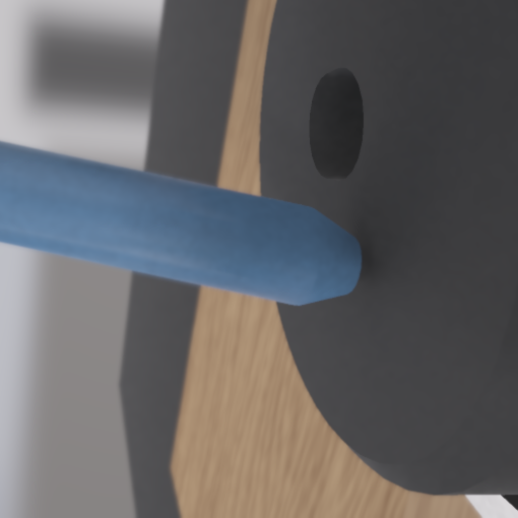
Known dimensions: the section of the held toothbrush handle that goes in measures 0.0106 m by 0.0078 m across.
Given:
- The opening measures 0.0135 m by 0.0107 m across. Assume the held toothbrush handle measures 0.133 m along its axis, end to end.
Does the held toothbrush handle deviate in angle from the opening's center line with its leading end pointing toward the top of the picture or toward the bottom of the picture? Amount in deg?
12° down
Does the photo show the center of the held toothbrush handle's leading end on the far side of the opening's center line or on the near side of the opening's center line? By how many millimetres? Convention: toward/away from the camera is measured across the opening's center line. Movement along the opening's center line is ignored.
6 mm to the near side
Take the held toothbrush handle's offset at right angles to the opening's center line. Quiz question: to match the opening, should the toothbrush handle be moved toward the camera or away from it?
Away from it
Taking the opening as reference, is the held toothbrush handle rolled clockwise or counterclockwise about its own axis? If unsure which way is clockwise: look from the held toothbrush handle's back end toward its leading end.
counterclockwise
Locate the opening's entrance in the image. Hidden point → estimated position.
(332, 125)
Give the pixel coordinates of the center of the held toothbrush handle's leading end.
(342, 263)
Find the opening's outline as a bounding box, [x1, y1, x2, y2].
[309, 67, 363, 180]
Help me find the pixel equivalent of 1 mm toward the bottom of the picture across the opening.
10.1
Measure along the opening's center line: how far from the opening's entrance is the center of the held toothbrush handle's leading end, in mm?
2 mm
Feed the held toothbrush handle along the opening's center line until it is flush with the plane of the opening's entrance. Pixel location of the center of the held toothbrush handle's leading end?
(364, 263)
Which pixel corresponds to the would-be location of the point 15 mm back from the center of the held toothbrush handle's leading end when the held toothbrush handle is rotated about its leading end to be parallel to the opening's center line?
(161, 264)
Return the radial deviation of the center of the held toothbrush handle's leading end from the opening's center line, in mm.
14
